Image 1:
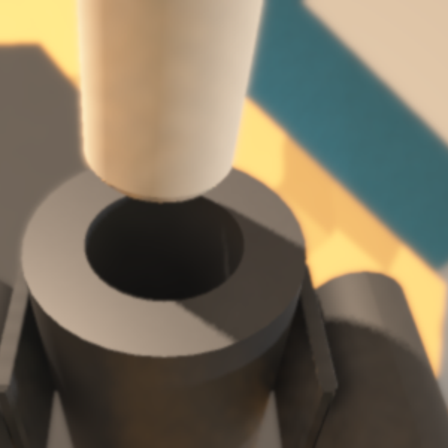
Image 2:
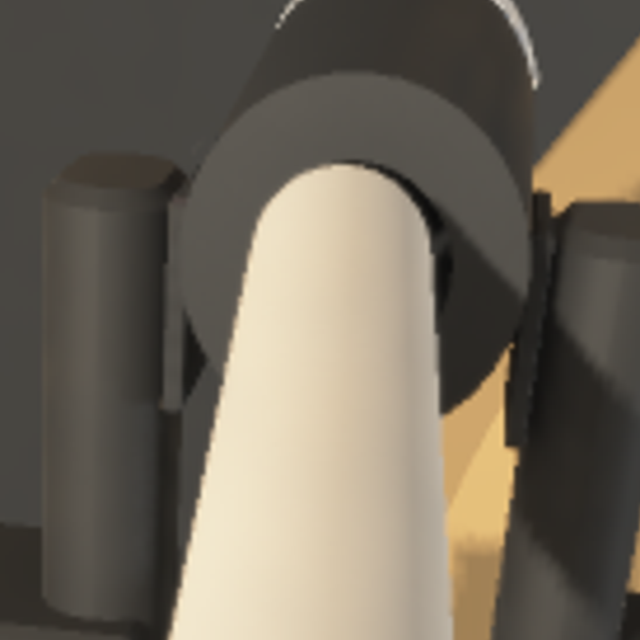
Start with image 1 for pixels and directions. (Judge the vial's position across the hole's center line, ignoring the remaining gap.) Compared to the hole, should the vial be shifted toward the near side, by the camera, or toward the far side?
Toward the near side, 2.9 mm.
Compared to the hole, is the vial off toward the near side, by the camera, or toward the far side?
Toward the far side, 2.9 mm.
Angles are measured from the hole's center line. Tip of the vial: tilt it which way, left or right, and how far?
4° to the right
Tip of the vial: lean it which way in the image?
Right
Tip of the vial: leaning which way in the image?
Left
